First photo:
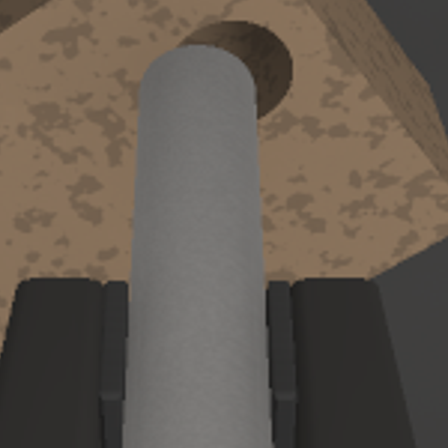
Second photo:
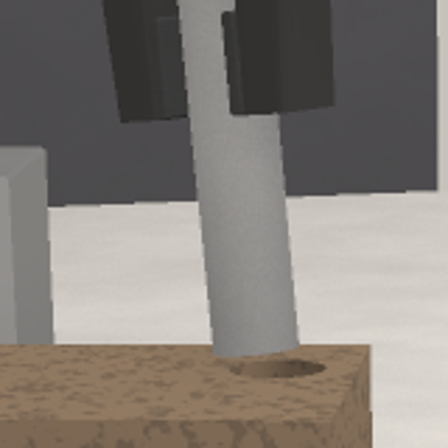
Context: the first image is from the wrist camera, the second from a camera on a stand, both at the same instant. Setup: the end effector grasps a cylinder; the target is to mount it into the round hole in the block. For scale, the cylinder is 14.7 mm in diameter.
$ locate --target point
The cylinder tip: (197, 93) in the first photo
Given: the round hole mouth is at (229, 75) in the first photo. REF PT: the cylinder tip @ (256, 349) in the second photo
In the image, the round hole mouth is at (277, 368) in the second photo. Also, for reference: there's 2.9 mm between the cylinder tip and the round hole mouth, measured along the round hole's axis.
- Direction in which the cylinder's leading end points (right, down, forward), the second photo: [0.10, 0.97, 0.22]
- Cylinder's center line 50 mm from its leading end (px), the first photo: (197, 382)
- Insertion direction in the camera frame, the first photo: [-0.09, -0.67, 0.74]
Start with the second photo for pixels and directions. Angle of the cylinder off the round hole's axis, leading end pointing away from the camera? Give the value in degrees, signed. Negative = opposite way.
-3
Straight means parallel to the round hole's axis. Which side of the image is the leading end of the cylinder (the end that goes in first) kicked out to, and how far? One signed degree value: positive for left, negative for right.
-4°
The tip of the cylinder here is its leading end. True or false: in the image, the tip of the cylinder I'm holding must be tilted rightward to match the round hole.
False
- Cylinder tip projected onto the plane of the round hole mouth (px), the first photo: (195, 80)
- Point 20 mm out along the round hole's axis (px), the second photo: (274, 250)
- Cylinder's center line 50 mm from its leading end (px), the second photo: (227, 50)
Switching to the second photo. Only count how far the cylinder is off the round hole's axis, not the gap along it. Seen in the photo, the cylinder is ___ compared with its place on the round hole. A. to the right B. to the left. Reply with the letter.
B
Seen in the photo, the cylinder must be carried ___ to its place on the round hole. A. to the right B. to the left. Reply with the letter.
A
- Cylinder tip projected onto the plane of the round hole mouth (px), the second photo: (256, 366)
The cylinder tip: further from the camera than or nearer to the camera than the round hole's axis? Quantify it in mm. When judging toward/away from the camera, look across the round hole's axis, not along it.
Further, 2.6 mm
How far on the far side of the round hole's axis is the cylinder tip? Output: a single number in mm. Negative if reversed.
2.6
